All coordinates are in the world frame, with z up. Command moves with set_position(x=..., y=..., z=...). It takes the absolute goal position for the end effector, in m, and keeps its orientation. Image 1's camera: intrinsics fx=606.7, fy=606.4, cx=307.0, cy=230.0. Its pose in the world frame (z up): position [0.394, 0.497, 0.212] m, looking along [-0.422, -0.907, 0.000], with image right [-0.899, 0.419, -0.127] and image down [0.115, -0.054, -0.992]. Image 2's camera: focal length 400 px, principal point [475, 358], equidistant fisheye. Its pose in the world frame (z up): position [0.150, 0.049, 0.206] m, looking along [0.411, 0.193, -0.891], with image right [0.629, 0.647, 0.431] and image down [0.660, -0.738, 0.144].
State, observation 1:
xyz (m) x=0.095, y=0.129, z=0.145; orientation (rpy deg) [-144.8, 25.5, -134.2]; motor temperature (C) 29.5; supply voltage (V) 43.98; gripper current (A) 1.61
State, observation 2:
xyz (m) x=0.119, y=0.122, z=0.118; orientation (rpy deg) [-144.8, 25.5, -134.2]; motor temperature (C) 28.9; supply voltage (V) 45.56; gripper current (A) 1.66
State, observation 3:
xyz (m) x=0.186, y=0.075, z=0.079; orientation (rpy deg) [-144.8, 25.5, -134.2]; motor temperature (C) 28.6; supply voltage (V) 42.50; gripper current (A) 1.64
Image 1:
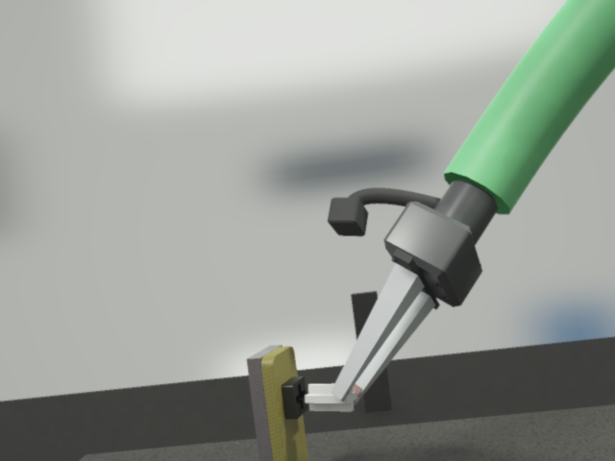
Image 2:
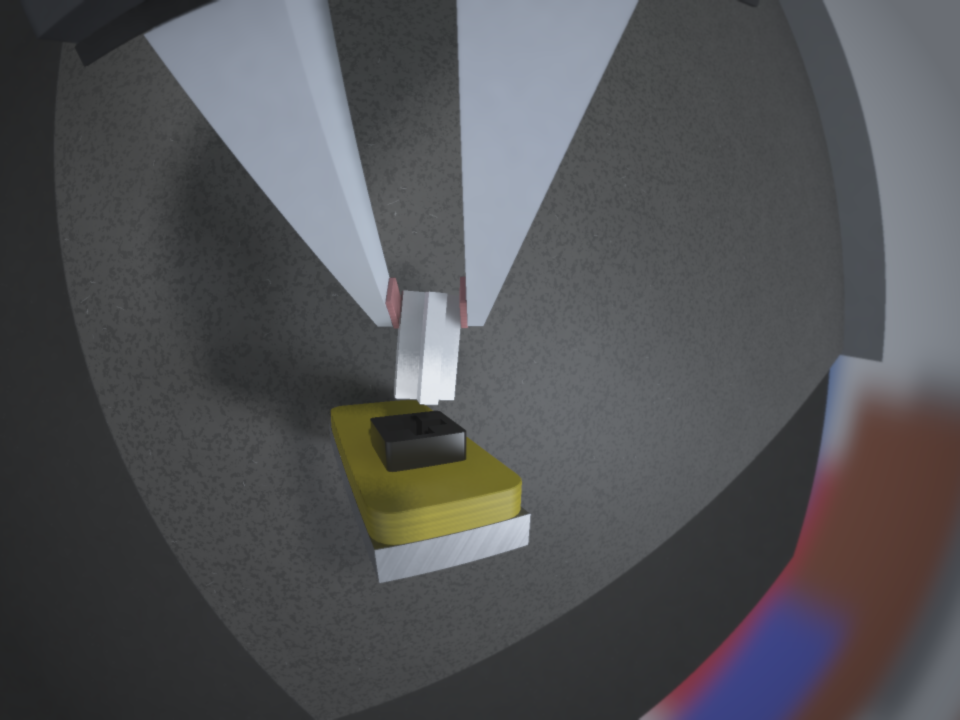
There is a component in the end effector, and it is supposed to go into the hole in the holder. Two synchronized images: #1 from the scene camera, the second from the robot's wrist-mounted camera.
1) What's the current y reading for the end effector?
0.075 m

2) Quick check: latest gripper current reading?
1.64 A

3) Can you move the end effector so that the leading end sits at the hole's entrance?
set_position(x=0.191, y=0.066, z=0.078)

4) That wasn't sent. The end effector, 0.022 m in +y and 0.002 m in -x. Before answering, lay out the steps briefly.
Now at x=0.186, y=0.075, z=0.079
Move by x=-0.002, y=0.022, z=0.000
x: 0.186 - 0.002 = 0.184
y: 0.075 + 0.022 = 0.097
z: 0.079 + 0.000 = 0.079
Answer: set_position(x=0.184, y=0.097, z=0.079)
